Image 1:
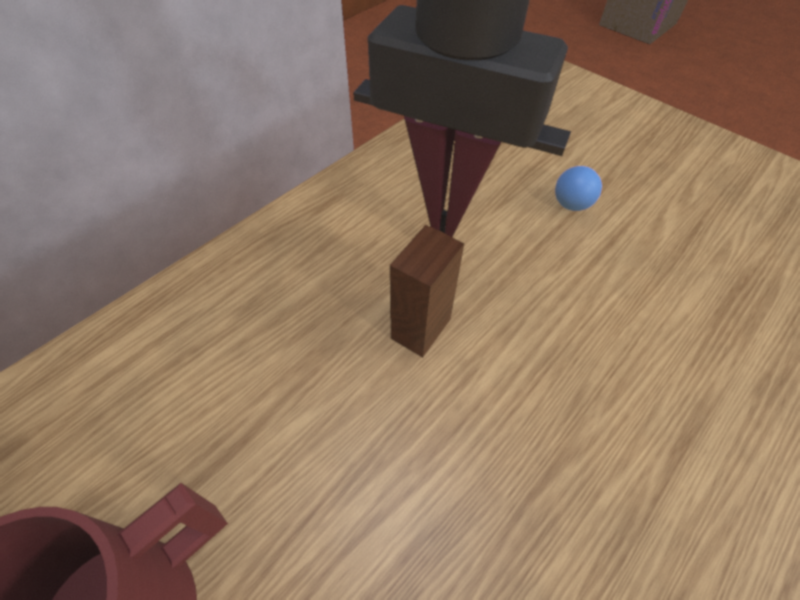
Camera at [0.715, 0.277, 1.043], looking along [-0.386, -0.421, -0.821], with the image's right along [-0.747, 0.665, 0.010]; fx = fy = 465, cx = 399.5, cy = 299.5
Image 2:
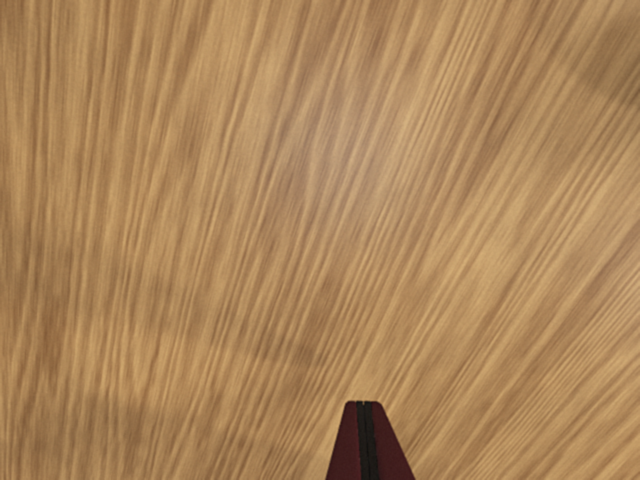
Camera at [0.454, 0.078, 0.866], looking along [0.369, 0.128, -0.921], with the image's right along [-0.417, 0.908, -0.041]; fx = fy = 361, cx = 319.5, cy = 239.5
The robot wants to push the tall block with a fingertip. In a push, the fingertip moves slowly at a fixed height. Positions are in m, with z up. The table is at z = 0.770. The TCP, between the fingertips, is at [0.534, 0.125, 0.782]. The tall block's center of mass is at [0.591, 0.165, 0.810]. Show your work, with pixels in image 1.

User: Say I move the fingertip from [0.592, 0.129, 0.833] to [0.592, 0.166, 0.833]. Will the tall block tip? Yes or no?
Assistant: Center of mass: [424, 295]
Path: [385, 237] to [427, 273]
The push is 0.063 m up, and the edge of the base is 0.014 m past the center of mass.
Tipping takes table friction over about 0.2, and most tables have more.
Answer: Yes
